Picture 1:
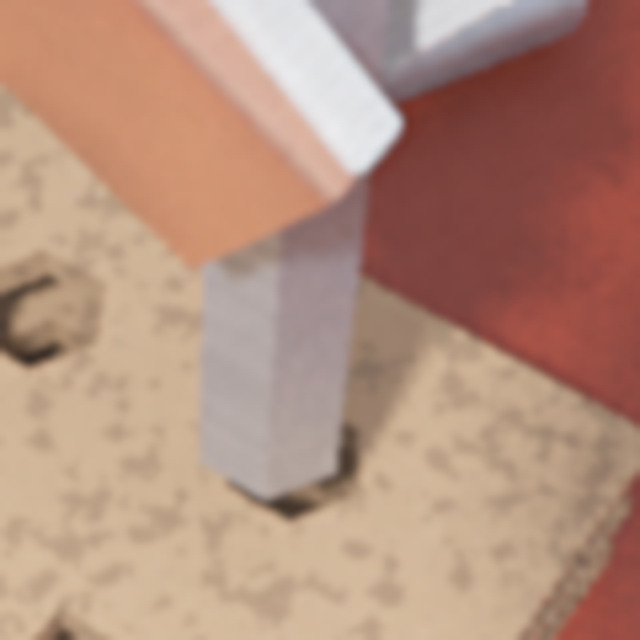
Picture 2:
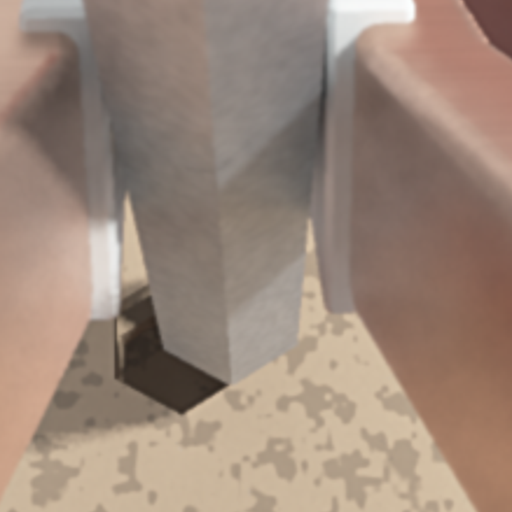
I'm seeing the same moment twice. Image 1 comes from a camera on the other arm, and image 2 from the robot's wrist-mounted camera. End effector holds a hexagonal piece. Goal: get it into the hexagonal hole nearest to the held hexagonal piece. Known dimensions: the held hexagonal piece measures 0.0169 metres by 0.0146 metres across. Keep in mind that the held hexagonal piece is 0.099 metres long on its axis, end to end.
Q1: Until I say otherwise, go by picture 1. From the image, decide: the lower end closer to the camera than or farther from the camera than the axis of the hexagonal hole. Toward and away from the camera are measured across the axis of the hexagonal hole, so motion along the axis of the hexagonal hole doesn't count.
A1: closer

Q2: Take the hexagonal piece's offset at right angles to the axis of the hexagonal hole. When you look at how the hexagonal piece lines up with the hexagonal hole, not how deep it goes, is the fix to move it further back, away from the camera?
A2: Yes

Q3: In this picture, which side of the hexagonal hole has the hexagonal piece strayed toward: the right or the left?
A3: It has strayed toward the left.

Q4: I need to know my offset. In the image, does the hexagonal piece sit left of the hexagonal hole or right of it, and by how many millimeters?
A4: Left of it, 2.9 mm

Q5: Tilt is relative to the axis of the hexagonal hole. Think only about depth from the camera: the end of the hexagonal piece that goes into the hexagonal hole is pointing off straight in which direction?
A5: Toward the camera

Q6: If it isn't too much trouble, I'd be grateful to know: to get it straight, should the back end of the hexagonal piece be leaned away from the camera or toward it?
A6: Toward

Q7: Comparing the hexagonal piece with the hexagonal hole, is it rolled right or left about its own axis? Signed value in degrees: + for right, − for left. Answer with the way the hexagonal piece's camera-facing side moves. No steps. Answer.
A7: -0.3
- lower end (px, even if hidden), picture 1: (269, 441)
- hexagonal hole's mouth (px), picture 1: (294, 458)
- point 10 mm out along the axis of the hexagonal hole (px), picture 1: (298, 408)
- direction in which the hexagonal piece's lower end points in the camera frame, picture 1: [-0.01, 0.47, 0.88]
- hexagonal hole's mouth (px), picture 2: (179, 338)
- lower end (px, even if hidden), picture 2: (229, 312)
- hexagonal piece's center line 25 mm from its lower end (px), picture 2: (224, 243)
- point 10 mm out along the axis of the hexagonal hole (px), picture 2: (178, 314)
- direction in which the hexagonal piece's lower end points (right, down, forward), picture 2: [0.05, 0.47, 0.88]
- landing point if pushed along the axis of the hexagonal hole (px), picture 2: (228, 337)
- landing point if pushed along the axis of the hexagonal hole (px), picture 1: (266, 492)

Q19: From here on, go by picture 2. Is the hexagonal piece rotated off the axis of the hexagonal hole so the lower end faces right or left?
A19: right

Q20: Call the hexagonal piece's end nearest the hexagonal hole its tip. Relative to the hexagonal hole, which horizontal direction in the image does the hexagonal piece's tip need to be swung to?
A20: Left

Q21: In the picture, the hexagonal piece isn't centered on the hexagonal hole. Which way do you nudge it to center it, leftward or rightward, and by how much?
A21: Leftward, 5.7 mm

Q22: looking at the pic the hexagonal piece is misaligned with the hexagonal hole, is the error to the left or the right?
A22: to the right
